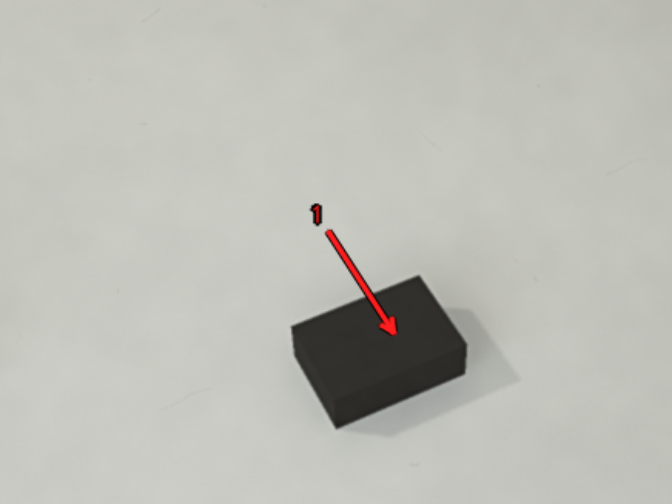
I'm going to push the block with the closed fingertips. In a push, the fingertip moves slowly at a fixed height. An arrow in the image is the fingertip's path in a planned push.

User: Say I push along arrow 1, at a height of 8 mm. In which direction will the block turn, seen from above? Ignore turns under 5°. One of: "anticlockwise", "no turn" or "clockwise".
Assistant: clockwise
